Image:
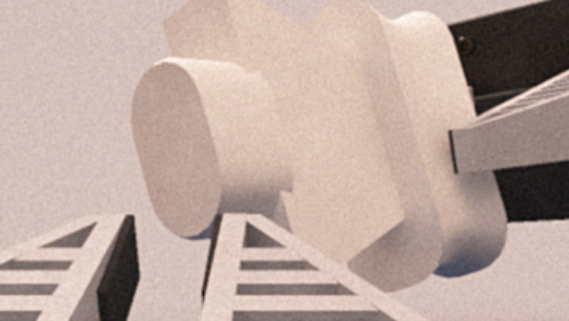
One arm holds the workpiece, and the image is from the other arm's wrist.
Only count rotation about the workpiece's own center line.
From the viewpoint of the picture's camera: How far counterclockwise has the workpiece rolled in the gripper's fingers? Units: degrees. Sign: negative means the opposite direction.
14
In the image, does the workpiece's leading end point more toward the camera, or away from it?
toward
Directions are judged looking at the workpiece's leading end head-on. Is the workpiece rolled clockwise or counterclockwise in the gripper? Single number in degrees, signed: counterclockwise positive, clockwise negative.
14
